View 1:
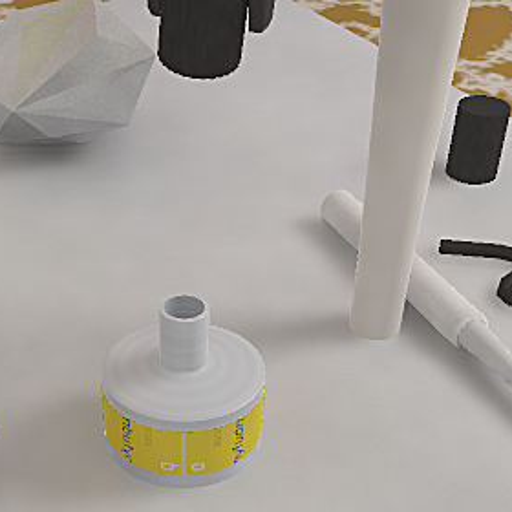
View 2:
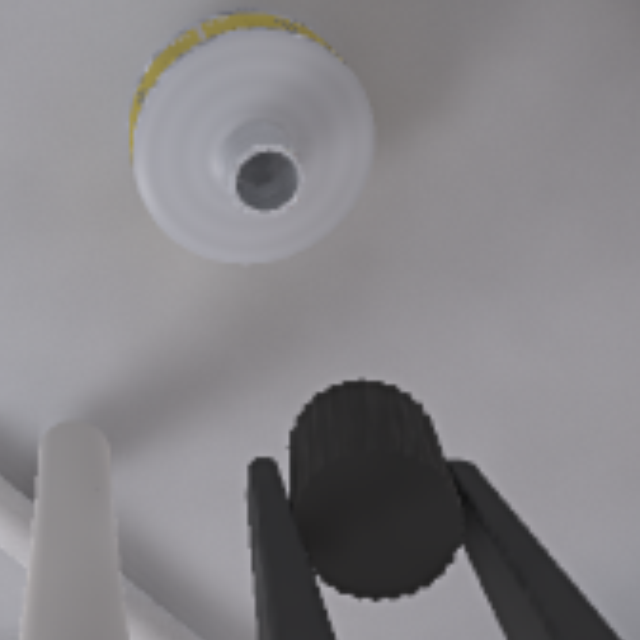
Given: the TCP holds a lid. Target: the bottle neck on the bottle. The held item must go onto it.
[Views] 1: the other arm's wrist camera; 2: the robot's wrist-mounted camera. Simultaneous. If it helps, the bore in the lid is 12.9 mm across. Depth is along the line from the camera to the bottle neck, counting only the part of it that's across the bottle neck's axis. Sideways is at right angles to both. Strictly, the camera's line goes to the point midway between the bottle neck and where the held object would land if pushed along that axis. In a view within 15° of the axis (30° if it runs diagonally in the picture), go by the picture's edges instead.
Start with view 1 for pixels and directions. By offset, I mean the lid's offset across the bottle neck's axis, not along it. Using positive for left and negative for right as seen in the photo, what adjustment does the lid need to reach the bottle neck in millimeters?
+2.4 mm

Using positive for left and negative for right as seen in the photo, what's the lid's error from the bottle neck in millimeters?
-2.4 mm

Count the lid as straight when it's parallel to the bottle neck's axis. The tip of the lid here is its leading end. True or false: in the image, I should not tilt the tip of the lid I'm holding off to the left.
True

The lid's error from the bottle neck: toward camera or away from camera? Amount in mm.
Away from camera, 20.2 mm.

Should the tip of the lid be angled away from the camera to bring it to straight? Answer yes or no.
no
